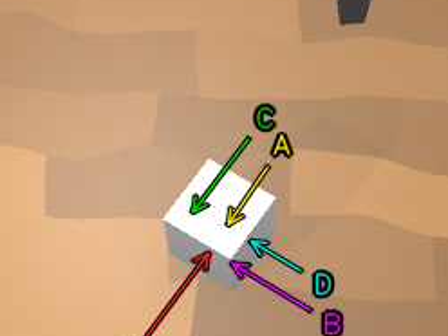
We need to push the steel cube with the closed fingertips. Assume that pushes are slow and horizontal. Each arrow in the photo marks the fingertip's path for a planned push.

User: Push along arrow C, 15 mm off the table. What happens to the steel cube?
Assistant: It slides, and turns counterclockwise by about 45° (seen from above).
